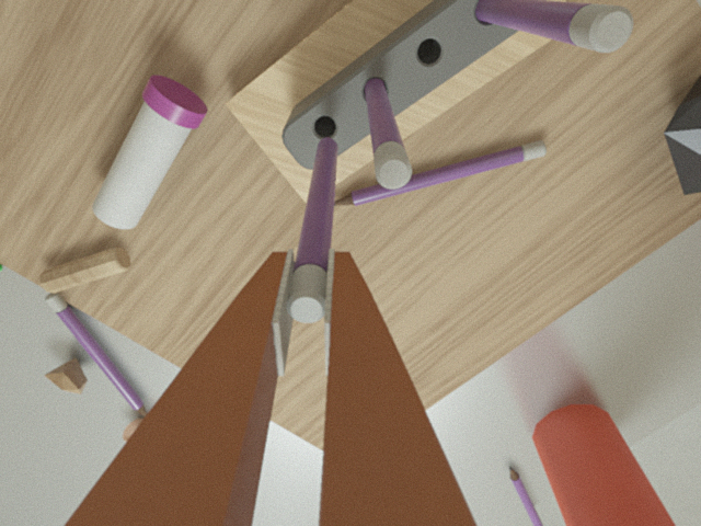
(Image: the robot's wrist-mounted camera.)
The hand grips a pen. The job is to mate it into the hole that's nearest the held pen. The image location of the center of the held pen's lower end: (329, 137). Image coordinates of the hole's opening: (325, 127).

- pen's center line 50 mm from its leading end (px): (323, 181)
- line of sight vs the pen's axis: 16.9°
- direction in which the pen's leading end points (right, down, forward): [0.00, -0.53, 0.85]
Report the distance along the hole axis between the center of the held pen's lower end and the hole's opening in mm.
Hard to tell when looking along the axis: about 0 to 18 mm. A look from the side would help.
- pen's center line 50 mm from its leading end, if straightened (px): (323, 178)
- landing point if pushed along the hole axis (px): (329, 136)
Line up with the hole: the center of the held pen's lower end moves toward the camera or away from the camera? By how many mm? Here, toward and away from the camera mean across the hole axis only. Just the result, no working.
toward, 3 mm
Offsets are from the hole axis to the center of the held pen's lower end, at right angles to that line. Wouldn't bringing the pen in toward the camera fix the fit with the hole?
Yes
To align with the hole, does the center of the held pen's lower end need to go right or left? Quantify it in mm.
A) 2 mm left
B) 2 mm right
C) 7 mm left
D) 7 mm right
A
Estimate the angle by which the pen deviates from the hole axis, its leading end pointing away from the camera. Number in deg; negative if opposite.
-1.0
